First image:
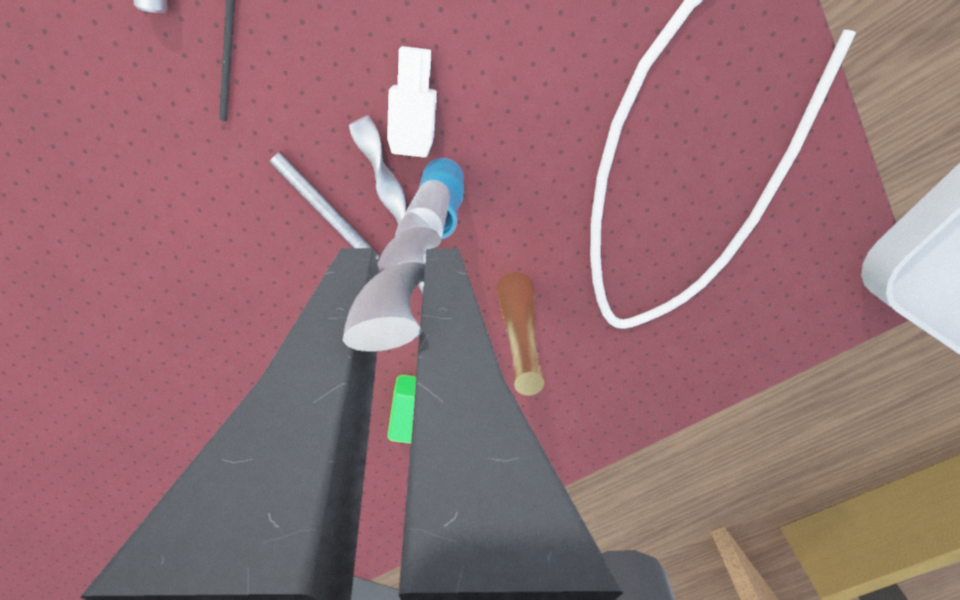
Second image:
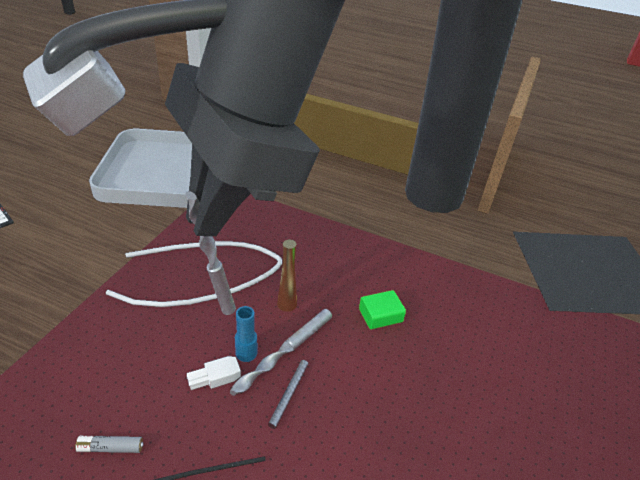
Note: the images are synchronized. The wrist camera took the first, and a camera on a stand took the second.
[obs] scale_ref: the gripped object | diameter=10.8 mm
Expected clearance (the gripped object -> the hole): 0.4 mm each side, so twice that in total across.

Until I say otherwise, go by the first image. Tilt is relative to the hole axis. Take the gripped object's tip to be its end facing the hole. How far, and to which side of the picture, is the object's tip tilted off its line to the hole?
2° to the right
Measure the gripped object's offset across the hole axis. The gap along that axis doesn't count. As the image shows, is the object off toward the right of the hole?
No
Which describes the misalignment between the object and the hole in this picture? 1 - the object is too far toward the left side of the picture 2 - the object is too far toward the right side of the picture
1
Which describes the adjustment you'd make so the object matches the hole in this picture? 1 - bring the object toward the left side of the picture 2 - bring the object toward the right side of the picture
2
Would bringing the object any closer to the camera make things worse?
Yes
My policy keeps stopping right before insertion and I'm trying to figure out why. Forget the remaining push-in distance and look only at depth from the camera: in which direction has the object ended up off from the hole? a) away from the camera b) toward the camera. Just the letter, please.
b
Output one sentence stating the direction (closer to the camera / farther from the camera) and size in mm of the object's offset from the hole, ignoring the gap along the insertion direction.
The object is 12.9 mm closer to the camera.
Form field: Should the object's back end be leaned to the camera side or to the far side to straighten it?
The back end should be leaned 10° to the far side.
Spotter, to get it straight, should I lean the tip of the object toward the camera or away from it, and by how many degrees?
Toward the camera, 10°
